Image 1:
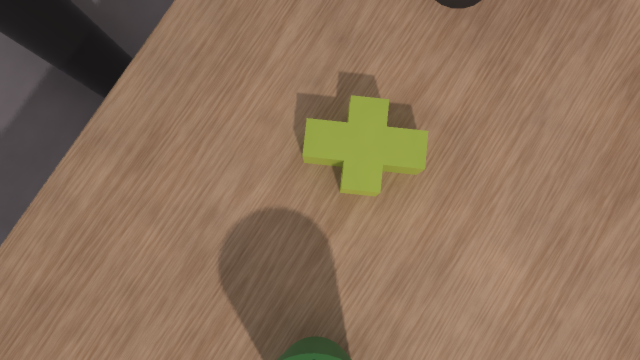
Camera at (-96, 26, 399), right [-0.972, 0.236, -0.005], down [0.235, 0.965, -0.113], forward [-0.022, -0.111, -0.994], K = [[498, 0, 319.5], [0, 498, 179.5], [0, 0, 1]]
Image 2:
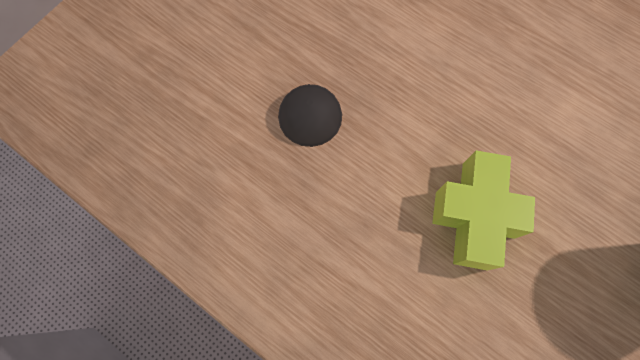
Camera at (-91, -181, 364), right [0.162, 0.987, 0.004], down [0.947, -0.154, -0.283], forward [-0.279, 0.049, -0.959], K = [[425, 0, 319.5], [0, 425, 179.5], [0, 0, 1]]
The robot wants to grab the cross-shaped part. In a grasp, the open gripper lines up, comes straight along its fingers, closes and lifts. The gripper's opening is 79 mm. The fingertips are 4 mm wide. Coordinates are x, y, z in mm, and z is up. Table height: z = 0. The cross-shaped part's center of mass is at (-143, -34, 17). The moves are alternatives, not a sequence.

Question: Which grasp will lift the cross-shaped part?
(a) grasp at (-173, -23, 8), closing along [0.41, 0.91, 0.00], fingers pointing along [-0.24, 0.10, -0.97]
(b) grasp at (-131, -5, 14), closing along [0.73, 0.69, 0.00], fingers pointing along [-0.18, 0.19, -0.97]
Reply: (a)

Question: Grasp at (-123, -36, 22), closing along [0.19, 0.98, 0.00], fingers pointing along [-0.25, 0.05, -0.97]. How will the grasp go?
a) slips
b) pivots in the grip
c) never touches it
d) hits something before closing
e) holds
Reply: e

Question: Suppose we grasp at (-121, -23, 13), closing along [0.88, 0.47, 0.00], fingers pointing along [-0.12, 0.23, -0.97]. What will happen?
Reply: A finger hits the cross-shaped part on the way in.
